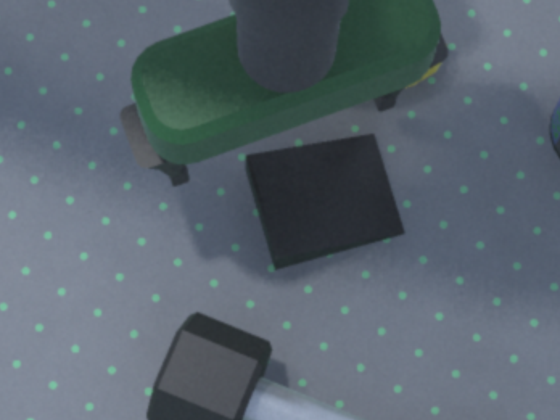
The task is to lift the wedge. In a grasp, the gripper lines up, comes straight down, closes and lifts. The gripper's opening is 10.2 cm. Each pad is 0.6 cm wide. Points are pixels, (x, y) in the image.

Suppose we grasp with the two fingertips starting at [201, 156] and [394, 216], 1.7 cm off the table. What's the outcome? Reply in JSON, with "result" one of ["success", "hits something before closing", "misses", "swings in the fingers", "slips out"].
{"result": "slips out"}
